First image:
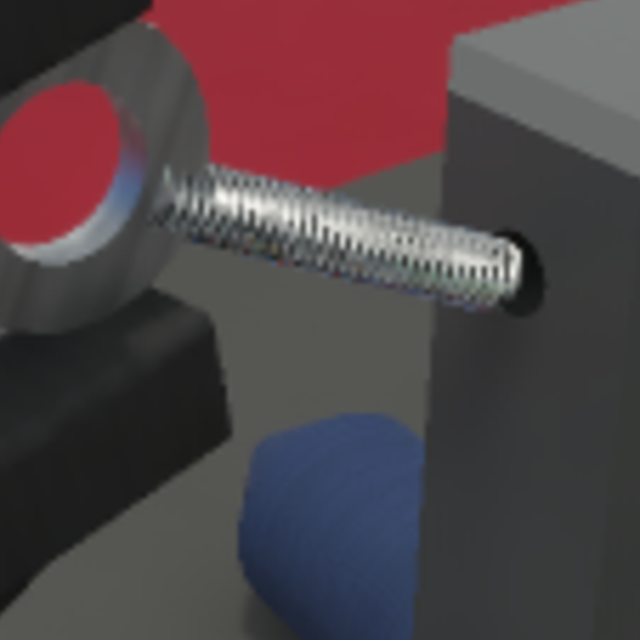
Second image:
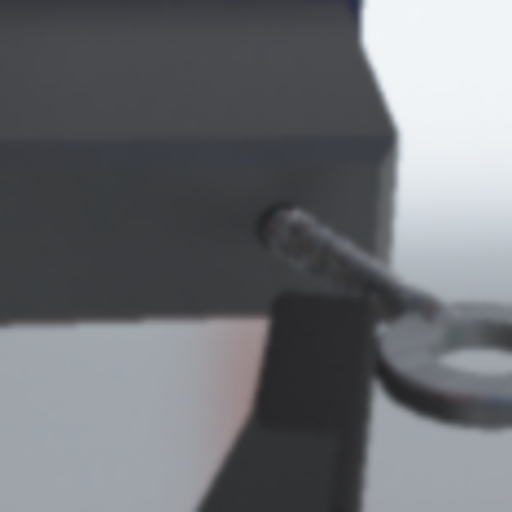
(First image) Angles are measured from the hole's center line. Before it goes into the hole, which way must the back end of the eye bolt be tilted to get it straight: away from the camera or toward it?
The back end must be tilted 7° away from the camera.
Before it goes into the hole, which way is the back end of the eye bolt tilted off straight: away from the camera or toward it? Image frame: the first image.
The back end is tilted 7° toward the camera.
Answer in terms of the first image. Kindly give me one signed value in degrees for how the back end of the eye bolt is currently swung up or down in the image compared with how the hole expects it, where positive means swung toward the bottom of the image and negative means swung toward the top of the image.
-23°
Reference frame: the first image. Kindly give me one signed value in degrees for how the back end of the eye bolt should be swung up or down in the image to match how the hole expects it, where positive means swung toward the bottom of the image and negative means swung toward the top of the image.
+23°
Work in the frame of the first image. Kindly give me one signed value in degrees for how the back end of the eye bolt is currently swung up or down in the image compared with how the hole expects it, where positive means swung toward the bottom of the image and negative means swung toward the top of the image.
-23°
